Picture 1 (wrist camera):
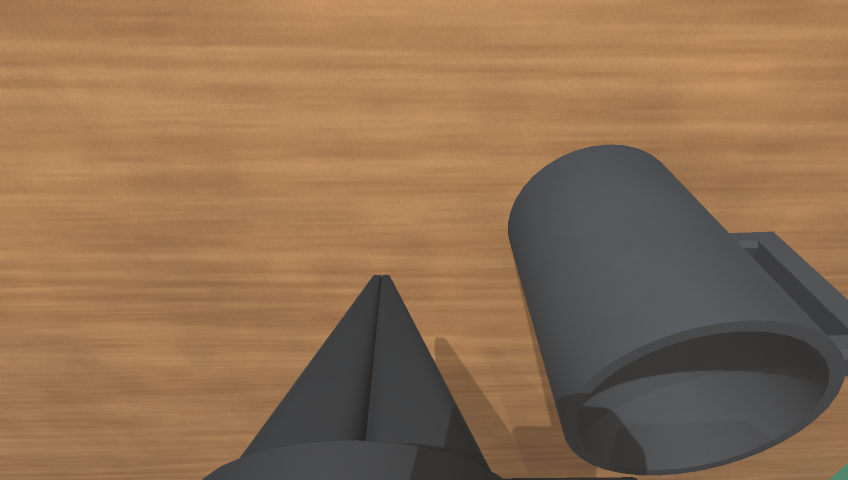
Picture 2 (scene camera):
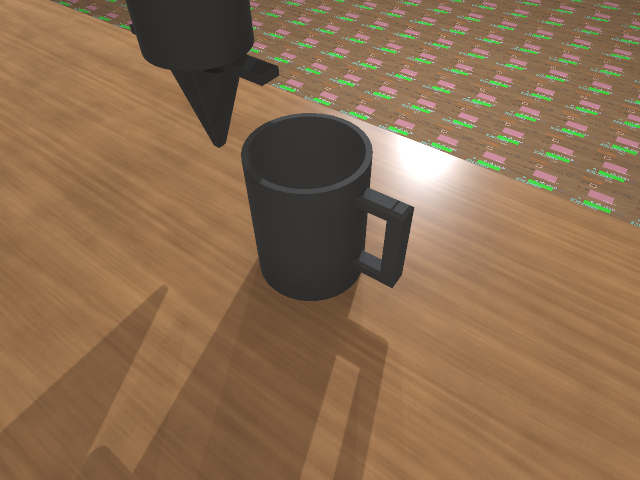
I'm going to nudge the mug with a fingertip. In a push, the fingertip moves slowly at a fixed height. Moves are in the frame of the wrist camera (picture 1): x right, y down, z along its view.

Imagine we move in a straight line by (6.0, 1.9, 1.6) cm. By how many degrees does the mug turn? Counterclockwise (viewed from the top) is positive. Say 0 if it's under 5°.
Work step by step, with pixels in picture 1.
The push goes from (382, 281) to (555, 332).
In picture 1, it goes mostly right.
The center of mass is at (642, 282). Projected to the push's height, it's at (655, 303).
The push's line passes below the center of mass.
Pushing right, below the center of mass, turns it counterclockwise.
Answer: 17
